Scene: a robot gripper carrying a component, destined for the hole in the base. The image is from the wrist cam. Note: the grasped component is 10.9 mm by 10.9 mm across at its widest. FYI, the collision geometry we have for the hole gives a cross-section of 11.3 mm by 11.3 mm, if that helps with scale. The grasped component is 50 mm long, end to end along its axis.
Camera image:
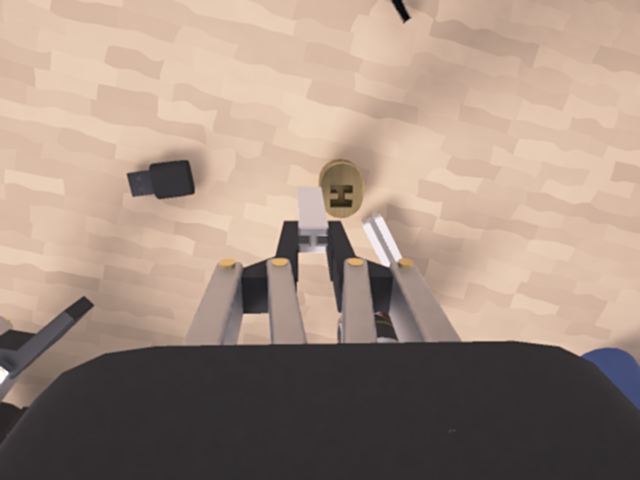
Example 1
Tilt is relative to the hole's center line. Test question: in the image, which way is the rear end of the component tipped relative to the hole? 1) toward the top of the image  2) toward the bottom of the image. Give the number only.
2
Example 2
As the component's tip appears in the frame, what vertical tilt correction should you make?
Tip tilted down
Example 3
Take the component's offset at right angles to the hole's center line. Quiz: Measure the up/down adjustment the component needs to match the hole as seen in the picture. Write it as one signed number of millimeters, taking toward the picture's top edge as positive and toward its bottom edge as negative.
-1.2 mm
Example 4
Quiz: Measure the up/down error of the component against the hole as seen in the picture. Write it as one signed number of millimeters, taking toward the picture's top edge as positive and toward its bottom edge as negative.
+1.2 mm
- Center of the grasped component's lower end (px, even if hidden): [309, 197]
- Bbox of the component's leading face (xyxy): [299, 187, 319, 206]
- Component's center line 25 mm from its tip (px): [310, 216]
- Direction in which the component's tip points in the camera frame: [-0.06, -0.41, 0.91]
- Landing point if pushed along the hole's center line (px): [308, 194]
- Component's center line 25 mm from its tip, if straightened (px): [310, 209]
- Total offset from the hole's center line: 16.3 mm
